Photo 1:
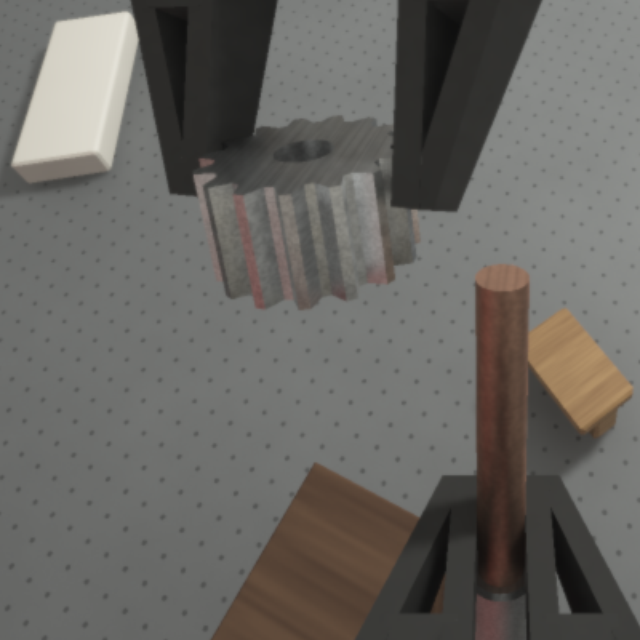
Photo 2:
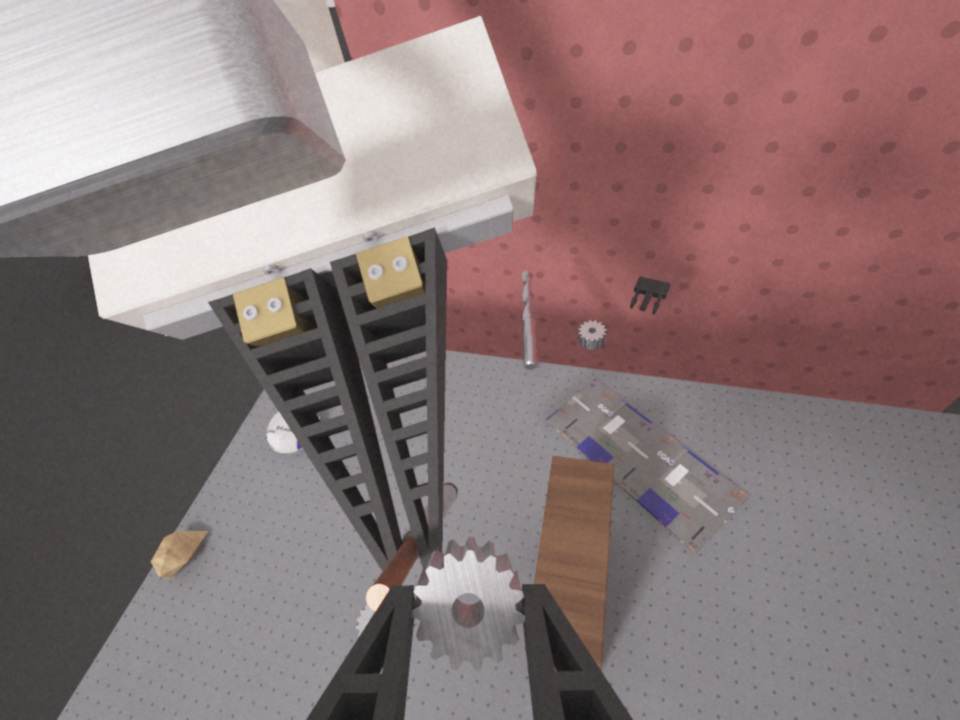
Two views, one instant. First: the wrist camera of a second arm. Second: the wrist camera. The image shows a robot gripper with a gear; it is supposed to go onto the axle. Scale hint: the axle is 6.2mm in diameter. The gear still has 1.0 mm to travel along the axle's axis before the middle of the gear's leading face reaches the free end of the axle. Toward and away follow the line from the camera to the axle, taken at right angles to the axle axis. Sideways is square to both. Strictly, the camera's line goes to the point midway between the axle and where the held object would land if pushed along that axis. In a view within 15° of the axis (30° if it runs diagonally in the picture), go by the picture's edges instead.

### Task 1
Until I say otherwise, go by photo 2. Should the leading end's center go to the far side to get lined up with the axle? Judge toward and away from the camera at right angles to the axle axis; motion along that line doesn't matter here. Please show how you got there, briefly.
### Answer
Photo 2: leading end at (469, 589), axle at (379, 598)
Photo 1: leading end at (320, 254), axle at (502, 277)
Let g be the gap along the axis, d the offset away from photo 2's camera, and s the offset to the right in photo 2
s ≈ 18.4 mm
In photo 2 it looks -12.5 mm out along the axis: 0.42 g + 0.89 d - 0.15 s = -12.5
In photo 1 it looks 2.6 mm out along the axis: 0.87 g + 0.37 d + 0.32 s = 2.6
Solving: g = 1.1 mm, d = -11.5 mm
=> Yes
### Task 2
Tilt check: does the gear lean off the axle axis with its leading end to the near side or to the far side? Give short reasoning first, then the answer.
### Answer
Leading end at (469, 589)
10 mm back along its center line: (468, 604)
If it were straight, that would be at (465, 607)
The difference has a component of 3.1 px to the near side
At about 4.85 px/mm, that's 3.1 / 4.85 = 0.6 mm
Its back end leans asin(0.6 / 10) = 3° that way, so its leading end points to the far side
=> Far side
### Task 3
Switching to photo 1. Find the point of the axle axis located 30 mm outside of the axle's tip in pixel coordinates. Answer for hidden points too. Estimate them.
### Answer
(504, 14)
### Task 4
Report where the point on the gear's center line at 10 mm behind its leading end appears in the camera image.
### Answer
(308, 175)
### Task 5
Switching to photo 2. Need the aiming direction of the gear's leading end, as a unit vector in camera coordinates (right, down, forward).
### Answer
[0.01, 0.13, 0.99]
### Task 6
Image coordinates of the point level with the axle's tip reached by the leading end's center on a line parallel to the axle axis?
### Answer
(469, 587)
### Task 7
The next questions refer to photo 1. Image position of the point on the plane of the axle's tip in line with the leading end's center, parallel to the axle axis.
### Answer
(321, 261)
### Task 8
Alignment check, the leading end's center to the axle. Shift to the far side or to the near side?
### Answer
Near side
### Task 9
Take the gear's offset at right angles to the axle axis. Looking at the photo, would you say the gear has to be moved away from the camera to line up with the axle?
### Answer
No
